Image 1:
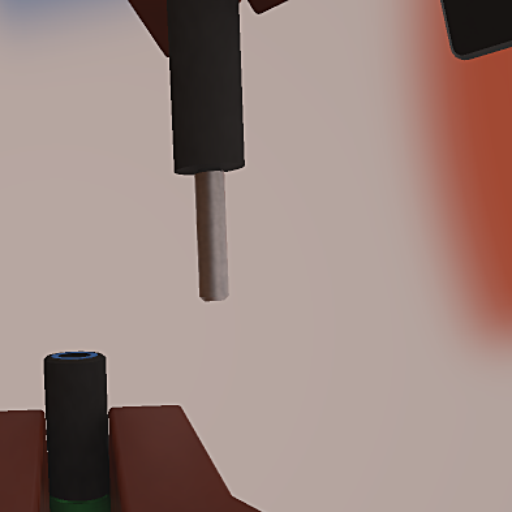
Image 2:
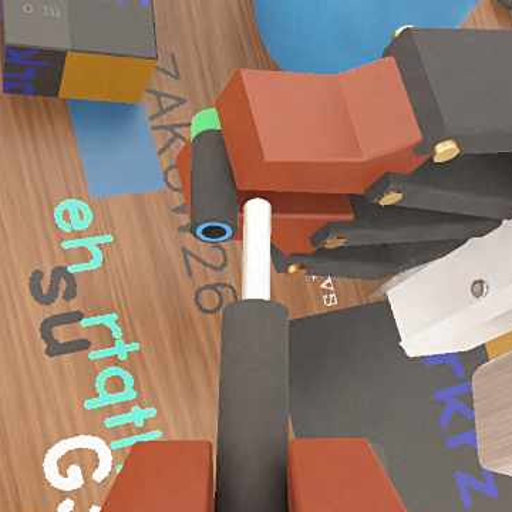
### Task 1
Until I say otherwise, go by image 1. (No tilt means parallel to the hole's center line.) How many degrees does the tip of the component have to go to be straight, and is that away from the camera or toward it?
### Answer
2°, away from the camera

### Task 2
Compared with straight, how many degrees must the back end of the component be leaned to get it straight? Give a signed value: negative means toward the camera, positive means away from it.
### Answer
-2°

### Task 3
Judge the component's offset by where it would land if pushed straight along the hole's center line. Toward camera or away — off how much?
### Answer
4.5 mm away from the camera.

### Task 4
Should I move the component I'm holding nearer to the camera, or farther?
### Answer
I should move it nearer.

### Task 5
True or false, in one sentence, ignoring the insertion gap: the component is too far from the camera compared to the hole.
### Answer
True, it is too far from the camera.

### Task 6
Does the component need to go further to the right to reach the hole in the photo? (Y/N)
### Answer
N

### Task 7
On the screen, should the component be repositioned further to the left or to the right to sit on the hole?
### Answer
It should be repositioned further to the left.
